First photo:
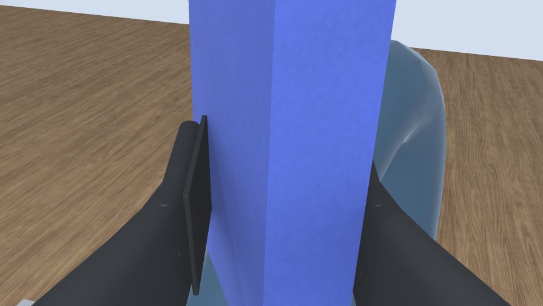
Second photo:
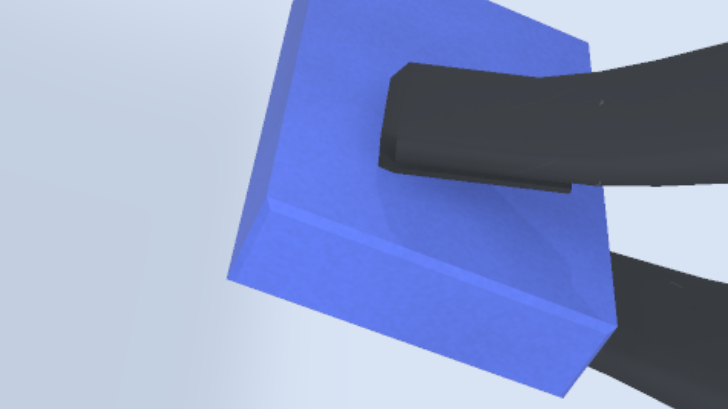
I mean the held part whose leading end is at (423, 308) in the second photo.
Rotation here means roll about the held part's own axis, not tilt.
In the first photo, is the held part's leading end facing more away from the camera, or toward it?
Away
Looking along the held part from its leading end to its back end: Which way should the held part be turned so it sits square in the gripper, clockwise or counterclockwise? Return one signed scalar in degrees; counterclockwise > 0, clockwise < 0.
+19
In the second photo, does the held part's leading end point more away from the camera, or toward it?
Toward
